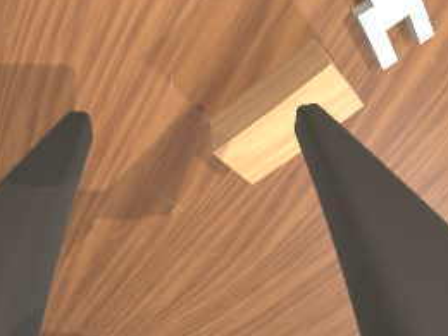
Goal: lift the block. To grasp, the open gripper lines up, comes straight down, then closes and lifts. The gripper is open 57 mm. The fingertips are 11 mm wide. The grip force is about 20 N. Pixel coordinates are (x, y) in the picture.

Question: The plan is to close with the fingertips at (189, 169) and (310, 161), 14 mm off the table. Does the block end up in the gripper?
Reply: No.
